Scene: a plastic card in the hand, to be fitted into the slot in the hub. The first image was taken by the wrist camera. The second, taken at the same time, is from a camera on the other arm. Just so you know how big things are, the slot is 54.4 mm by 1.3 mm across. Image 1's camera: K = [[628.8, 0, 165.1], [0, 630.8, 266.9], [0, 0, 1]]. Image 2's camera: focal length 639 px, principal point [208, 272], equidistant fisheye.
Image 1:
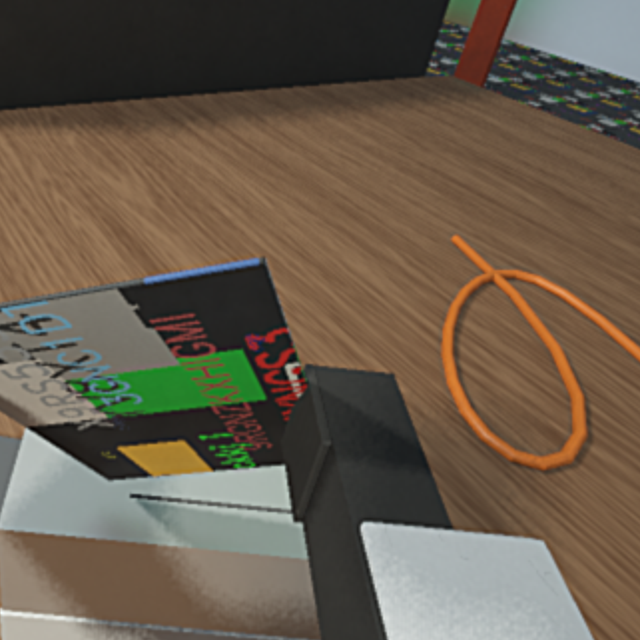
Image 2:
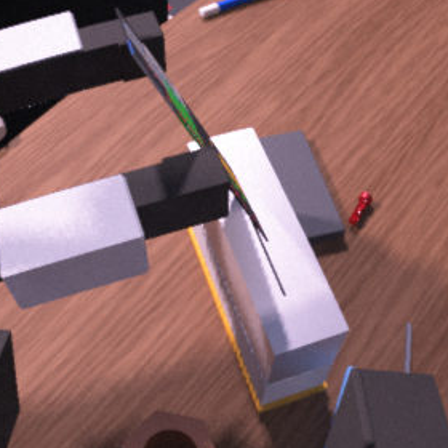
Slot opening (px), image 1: [235, 506]
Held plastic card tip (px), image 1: [215, 469]
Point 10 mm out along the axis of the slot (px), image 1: [242, 480]
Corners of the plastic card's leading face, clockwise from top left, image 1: [114, 476], [325, 457], [326, 461], [114, 480]
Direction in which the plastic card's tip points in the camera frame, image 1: [0.30, 0.51, 0.80]
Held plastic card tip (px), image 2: [248, 202]
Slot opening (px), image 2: [260, 239]
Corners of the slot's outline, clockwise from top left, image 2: [236, 190], [239, 189], [285, 293], [282, 294]
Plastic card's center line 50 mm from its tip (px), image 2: [181, 108]
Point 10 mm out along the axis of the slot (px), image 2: [262, 226]
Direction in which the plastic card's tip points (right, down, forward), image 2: [0.50, 0.60, 0.63]
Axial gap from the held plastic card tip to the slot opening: 17 mm
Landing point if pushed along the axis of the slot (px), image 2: [245, 226]
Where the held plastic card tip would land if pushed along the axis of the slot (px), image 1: [205, 514]
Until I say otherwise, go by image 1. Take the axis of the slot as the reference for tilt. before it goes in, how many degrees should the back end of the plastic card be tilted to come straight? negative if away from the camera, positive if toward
-30°
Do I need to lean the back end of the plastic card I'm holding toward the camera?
No.
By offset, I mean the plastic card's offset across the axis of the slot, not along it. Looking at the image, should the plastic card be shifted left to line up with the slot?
No
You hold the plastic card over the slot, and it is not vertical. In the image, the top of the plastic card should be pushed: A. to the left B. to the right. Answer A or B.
B
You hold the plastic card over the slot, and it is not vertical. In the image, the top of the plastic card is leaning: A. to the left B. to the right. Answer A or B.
A
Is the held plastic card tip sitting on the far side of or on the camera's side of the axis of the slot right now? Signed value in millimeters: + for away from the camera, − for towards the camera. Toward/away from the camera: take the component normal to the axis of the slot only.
-5
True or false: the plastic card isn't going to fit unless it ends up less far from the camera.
False
